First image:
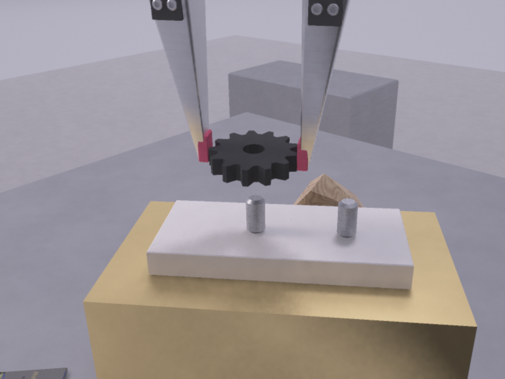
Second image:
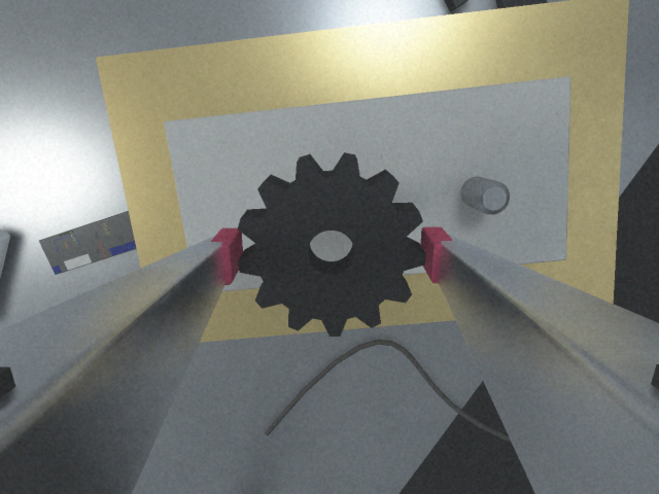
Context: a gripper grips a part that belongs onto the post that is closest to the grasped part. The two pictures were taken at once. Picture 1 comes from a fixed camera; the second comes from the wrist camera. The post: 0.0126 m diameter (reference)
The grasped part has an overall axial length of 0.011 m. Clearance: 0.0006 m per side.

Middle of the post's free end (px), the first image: (255, 197)
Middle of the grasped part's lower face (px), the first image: (253, 164)
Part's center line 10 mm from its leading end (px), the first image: (253, 150)
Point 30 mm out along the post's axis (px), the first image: (254, 154)
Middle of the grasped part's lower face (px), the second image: (331, 241)
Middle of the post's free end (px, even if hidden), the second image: (331, 214)
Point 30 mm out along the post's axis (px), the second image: (328, 230)
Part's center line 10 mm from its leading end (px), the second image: (331, 251)
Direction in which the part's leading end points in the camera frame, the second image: [0.00, -0.32, 0.95]
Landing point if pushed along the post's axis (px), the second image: (332, 226)
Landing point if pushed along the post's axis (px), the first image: (254, 200)

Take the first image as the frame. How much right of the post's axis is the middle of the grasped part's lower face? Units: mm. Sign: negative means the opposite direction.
-0.5

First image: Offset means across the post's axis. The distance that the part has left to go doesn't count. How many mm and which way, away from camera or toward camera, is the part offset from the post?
4.3 mm toward the camera.

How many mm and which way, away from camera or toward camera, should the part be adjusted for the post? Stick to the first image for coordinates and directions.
4.3 mm away from the camera.

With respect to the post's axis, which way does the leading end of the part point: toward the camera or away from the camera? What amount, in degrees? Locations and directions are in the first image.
Away, 5 degrees

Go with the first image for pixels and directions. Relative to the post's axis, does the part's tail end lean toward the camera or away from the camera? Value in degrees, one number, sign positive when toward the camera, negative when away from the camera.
5

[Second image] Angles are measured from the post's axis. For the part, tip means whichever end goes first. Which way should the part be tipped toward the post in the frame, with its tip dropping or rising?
dropping

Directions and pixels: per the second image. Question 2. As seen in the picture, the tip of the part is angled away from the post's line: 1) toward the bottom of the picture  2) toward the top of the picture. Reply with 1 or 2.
2
